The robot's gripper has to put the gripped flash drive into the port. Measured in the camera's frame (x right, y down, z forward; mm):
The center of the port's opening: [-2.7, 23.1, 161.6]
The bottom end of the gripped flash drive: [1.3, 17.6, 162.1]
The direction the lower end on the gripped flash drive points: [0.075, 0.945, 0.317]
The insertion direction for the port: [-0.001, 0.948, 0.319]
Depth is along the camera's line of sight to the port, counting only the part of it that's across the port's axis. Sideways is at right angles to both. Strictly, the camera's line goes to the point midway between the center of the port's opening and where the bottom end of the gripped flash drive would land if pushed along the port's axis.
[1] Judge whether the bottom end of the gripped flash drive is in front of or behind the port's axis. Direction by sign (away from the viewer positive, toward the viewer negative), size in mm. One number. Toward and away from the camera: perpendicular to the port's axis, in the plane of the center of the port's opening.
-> 2.2
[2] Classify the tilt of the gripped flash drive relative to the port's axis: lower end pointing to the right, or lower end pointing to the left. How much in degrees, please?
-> right, 4°
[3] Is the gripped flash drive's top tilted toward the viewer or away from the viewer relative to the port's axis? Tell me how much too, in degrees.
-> 0°
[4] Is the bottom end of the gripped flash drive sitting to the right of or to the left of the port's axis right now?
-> right
